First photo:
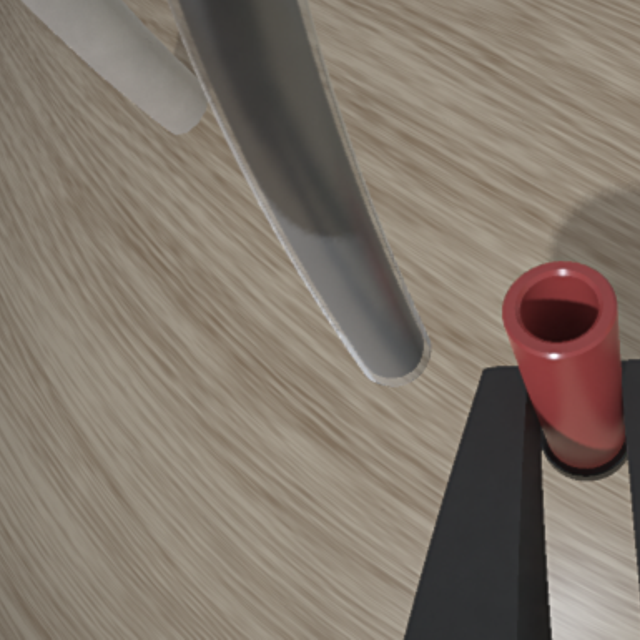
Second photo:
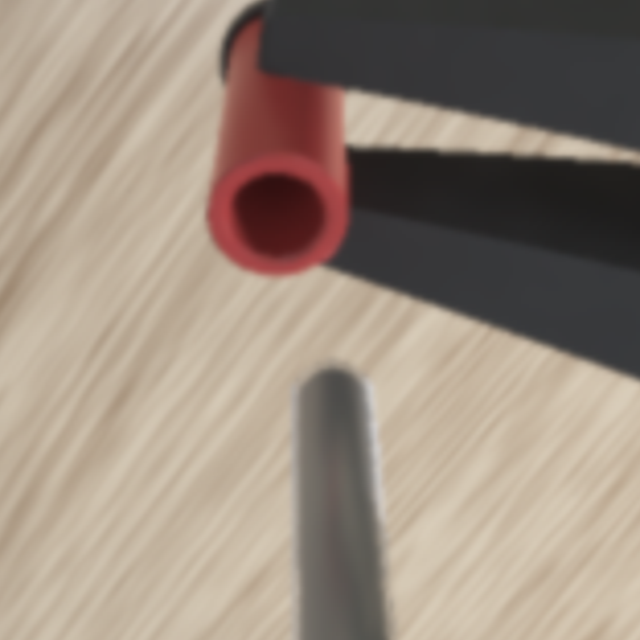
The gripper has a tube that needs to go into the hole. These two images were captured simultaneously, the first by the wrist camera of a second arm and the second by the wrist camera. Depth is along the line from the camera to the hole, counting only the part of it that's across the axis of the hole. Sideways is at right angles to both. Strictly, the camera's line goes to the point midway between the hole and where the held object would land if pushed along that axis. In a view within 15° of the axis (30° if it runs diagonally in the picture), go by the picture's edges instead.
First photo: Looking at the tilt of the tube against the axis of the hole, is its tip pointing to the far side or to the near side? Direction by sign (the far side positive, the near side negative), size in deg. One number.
2

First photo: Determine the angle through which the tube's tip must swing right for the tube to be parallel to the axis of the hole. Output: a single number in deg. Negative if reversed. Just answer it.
3

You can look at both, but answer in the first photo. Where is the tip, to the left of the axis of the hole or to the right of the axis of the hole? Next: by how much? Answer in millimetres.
Left, 20.4 mm

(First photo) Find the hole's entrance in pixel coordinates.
(558, 305)

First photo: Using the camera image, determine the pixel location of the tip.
(396, 355)

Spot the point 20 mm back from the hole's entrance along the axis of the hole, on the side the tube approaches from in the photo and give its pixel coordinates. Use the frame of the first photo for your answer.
(537, 191)

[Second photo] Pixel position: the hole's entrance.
(275, 217)

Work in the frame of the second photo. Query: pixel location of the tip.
(331, 391)

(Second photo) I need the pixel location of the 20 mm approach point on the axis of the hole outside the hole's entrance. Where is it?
(269, 319)

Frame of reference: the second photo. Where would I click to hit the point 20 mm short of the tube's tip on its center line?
(336, 498)

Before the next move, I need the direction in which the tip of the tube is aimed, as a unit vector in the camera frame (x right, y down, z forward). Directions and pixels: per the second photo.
[-0.12, -0.60, 0.79]

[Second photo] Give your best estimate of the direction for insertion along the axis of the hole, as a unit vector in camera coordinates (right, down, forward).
[-0.10, -0.64, 0.76]

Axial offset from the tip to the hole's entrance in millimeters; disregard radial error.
2.7 mm

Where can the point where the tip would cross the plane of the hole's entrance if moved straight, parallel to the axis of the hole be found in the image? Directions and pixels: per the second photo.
(331, 378)

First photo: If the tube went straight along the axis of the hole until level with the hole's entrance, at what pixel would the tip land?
(403, 366)
